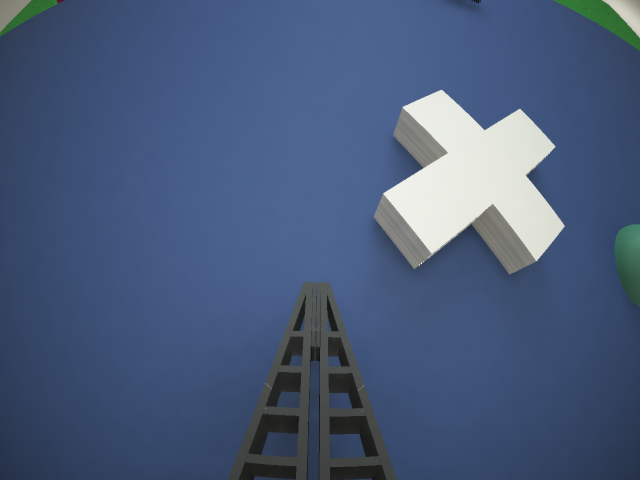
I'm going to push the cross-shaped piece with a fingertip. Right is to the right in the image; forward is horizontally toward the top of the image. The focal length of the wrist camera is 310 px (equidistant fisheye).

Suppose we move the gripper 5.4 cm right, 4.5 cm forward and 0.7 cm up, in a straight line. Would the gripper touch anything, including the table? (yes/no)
yes

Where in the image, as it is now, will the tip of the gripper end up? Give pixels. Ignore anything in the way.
(446, 177)
